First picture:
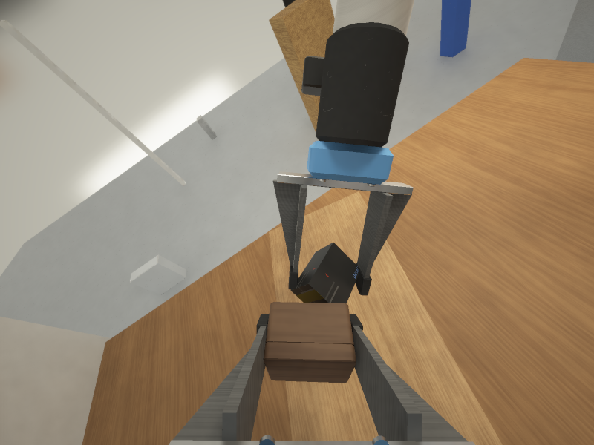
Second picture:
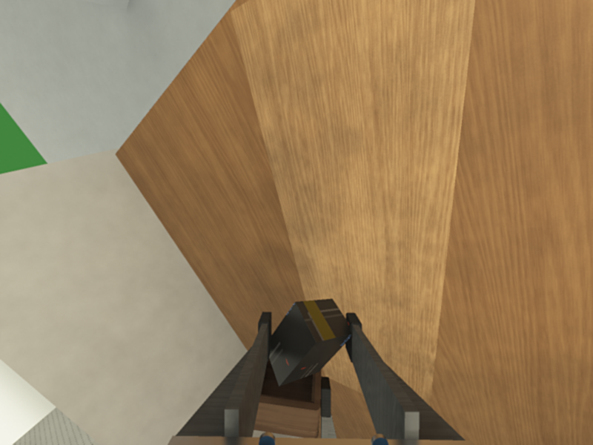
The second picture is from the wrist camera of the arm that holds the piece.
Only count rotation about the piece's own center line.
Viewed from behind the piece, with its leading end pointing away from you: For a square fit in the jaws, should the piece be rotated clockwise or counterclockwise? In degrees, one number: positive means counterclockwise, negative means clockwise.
-29.6

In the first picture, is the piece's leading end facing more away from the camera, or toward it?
Toward
